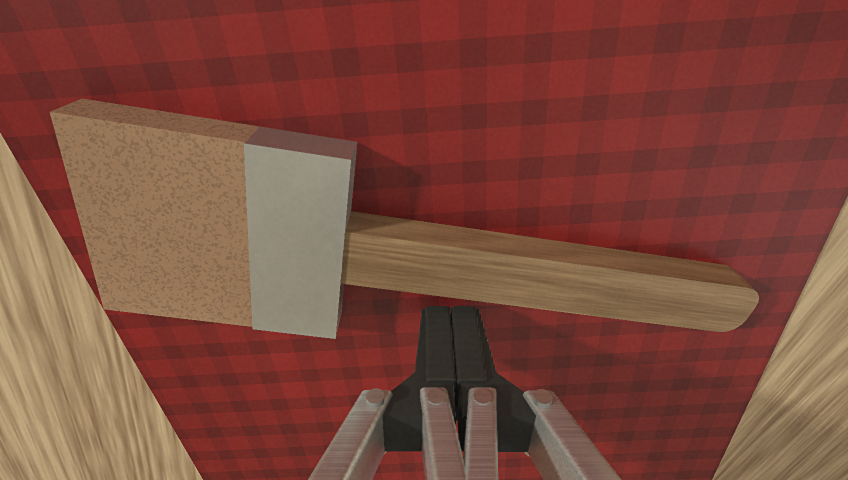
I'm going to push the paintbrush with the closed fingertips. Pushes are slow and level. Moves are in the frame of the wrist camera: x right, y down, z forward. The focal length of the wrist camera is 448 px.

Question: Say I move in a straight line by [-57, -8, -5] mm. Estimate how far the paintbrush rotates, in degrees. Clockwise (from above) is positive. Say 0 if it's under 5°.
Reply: 12
